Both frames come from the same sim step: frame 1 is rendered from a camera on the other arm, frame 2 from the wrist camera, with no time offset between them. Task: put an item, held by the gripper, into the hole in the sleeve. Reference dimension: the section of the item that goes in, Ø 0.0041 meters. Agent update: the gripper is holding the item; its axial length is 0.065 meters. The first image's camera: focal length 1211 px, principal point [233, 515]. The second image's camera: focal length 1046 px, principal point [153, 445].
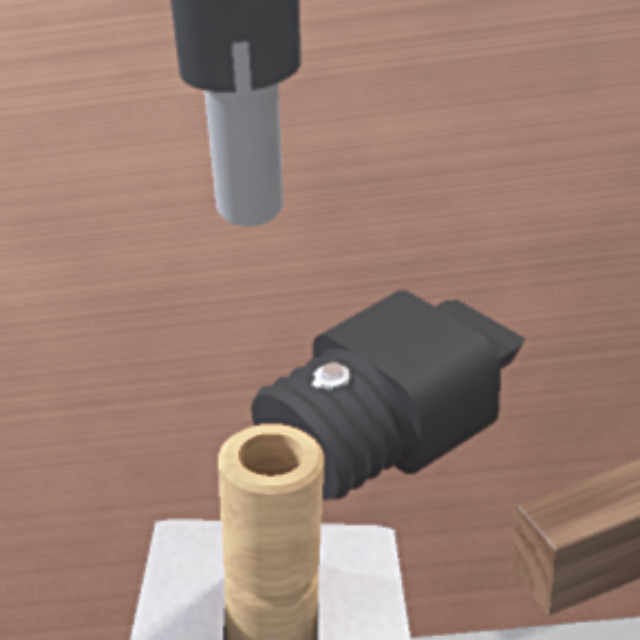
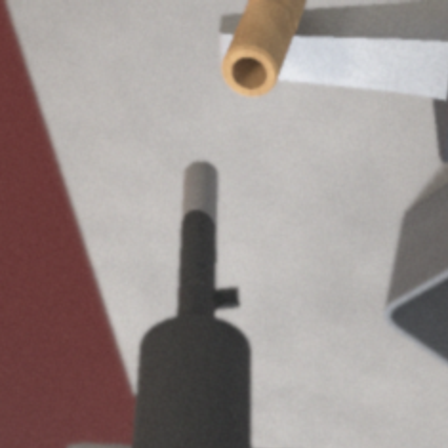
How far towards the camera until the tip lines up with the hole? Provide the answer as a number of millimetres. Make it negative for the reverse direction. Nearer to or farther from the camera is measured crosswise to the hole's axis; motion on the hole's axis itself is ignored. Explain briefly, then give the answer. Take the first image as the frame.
The first image: tip at [250, 204], hole at [271, 454]
The second image: tip at [201, 173], hole at [248, 73]
Let g be the gap along the axis, d the offset away from the first image's camera, and s the offset to the right in the first image
s ≈ -1.2 mm
In the first image it looks 15.1 mm out along the axis: 0.76 g + 0.65 d + 0.01 s = 15.1
In the second image it looks -0.8 mm across the axis (right is positive): -0.93 d - 0.37 s = -0.8
Solving: g = 18.7 mm, d = 1.3 mm
Answer: 1.3
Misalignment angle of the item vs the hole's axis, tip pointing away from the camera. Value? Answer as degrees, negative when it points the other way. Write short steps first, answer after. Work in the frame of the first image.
If it were straight, the item would be seen about 61° from end-on
It's seen about 47° from end-on
Its back end leans 61 - 47 = 14° closer to the camera, so its tip points farther from the camera
Answer: 14
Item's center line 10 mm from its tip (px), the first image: [239, 62]
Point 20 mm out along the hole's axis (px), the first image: [270, 196]
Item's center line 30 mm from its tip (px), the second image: [194, 371]
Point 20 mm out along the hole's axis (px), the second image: [208, 173]
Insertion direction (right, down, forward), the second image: [0.29, -0.78, 0.56]
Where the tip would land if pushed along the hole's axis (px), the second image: [239, 80]
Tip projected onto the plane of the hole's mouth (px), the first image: [253, 442]
